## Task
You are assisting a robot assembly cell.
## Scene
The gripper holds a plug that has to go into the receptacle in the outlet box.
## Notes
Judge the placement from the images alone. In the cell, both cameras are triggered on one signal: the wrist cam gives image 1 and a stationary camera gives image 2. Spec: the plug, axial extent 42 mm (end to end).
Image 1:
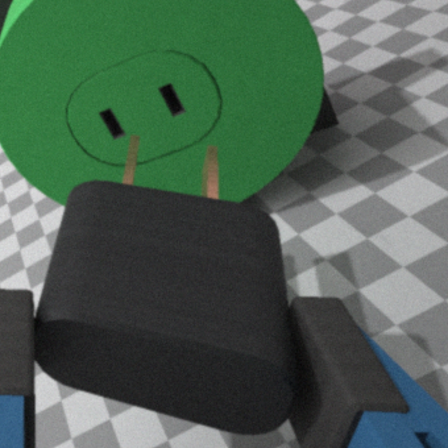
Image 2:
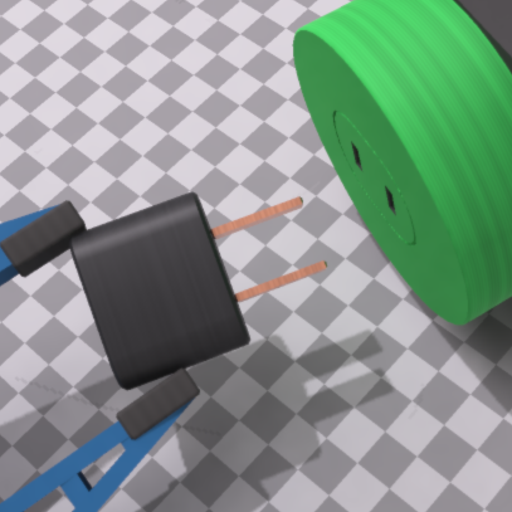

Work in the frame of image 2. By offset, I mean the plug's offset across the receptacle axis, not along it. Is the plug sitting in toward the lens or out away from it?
in
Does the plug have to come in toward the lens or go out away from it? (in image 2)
out
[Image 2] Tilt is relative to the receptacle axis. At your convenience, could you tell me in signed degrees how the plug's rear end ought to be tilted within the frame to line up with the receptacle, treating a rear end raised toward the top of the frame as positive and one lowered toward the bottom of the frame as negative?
-9°
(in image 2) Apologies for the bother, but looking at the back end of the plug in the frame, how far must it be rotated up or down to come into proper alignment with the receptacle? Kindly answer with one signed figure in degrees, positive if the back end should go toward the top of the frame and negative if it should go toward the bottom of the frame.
-9°
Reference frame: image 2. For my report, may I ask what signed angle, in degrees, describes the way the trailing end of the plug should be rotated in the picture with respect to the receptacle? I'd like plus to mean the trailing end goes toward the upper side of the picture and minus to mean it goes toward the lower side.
-9°
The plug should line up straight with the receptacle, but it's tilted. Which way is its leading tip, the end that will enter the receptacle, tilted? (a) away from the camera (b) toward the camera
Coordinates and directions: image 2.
b
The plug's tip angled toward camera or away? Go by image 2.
toward
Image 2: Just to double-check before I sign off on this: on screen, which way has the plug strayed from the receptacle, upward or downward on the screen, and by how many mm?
Downward, 4 mm
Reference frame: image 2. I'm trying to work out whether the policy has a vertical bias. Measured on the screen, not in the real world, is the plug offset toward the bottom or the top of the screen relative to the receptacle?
Bottom
